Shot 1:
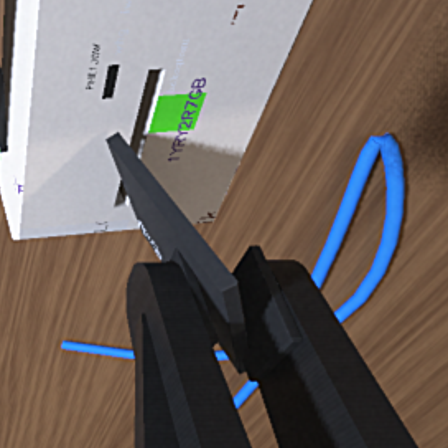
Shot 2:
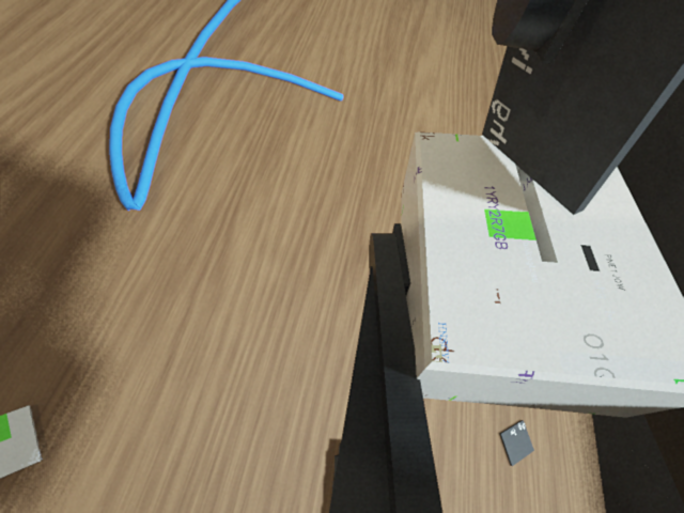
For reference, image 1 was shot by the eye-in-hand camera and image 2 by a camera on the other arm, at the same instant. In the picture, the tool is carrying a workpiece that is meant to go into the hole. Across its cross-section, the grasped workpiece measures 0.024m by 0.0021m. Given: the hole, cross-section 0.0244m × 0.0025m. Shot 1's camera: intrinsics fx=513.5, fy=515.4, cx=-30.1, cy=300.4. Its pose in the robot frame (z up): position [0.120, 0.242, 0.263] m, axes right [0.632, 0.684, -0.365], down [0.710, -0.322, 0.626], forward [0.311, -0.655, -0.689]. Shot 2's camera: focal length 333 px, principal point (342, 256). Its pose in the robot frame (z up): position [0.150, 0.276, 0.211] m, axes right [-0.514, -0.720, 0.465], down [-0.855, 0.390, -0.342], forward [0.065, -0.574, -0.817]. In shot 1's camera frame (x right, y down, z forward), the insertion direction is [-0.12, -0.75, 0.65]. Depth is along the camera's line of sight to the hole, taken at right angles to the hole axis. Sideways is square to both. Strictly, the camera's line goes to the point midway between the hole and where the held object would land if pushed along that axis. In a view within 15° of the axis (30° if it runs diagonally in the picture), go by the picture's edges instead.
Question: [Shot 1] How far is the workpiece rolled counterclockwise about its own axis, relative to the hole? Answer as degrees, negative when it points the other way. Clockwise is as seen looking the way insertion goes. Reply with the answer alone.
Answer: 28.7

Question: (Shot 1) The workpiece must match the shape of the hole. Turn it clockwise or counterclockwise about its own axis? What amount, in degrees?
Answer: Clockwise, 28.7°

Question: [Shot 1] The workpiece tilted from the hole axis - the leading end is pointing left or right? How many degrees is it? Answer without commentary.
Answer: Left, 5.2°

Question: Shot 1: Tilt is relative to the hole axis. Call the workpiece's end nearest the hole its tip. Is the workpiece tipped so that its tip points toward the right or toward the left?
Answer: Its tip points toward the left.

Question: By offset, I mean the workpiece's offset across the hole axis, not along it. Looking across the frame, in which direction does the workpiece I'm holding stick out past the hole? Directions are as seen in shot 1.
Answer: To the left.

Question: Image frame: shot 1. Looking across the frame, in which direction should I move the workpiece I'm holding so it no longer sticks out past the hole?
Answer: To the right.

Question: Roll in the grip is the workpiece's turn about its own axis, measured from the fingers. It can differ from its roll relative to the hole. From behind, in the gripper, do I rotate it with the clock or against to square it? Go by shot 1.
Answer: with

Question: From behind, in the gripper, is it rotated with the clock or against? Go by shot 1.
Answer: against

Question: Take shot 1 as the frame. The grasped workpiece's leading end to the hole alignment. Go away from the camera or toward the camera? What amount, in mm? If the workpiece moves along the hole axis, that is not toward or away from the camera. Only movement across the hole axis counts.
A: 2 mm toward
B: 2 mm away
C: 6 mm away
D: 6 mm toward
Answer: D

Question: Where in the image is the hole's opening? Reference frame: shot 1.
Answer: (136, 145)

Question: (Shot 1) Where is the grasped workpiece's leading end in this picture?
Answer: (130, 186)

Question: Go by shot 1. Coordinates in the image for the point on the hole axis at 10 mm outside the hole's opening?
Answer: (159, 183)

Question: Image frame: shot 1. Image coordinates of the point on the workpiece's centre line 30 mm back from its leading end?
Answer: (230, 323)

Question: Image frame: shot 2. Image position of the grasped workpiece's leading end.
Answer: (526, 169)

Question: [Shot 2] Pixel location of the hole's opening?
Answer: (532, 203)

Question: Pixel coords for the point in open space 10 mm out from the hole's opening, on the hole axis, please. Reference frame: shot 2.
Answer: (565, 158)

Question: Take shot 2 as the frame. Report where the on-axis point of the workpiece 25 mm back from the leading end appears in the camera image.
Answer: (600, 11)

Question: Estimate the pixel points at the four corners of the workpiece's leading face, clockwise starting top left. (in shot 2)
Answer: (481, 135), (490, 132), (583, 211), (572, 216)

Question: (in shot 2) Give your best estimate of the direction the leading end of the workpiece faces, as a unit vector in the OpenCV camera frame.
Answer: [0.11, 0.54, 0.83]

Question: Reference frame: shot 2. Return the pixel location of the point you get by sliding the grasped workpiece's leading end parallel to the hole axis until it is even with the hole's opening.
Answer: (523, 175)

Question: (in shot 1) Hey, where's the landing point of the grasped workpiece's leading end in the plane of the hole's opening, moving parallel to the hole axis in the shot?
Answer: (128, 182)

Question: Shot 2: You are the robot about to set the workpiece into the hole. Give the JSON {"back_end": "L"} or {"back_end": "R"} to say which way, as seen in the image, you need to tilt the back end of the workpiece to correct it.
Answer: {"back_end": "R"}

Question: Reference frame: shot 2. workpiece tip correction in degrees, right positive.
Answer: -5.4
